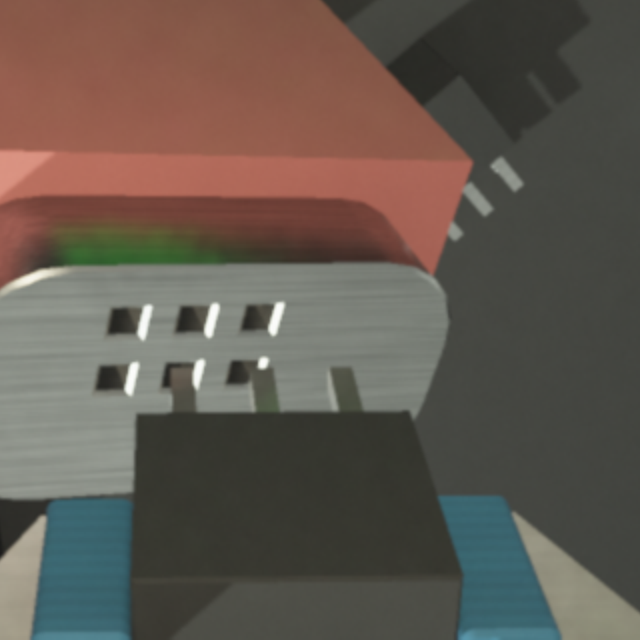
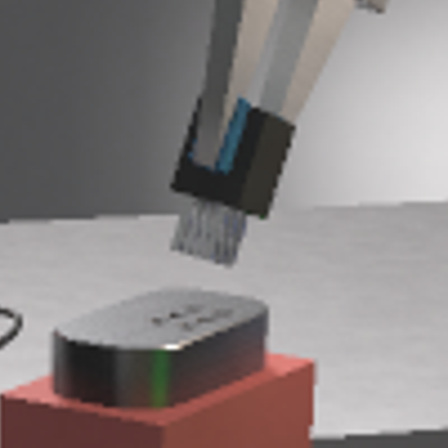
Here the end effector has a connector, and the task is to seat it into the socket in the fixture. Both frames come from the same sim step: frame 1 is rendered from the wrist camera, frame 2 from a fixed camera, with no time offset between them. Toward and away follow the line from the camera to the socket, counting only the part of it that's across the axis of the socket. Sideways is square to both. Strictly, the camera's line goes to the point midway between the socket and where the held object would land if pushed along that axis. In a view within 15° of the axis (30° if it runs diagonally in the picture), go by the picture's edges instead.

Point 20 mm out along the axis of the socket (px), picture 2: (193,234)
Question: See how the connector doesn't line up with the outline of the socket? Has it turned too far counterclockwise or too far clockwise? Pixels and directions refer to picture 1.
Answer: counterclockwise
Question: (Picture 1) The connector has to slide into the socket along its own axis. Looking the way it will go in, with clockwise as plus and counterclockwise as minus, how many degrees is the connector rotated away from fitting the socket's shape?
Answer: -10°
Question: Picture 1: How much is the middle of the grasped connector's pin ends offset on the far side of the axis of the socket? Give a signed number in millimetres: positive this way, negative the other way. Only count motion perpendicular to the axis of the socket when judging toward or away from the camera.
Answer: -2.0
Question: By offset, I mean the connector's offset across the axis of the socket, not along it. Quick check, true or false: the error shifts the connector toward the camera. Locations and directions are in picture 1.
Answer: True
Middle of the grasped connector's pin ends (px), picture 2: (201,258)
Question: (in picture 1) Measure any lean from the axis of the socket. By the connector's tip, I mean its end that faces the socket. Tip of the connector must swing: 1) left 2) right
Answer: 1
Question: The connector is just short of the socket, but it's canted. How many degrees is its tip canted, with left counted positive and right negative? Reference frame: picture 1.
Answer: -11°
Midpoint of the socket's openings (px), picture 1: (187,350)
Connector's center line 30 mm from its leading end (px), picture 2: (240,135)
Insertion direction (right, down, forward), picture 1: [-0.29, -0.51, 0.81]
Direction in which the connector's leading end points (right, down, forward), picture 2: [-0.29, 0.95, 0.13]
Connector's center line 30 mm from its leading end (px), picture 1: (286,611)
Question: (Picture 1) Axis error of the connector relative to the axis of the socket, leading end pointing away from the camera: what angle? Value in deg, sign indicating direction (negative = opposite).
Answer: +16
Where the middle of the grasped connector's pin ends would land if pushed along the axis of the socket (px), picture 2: (199,321)
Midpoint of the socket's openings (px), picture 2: (189,317)
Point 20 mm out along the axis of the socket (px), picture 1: (247,474)
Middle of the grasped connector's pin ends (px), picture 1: (260,411)
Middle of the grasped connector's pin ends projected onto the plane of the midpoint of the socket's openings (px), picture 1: (213,322)
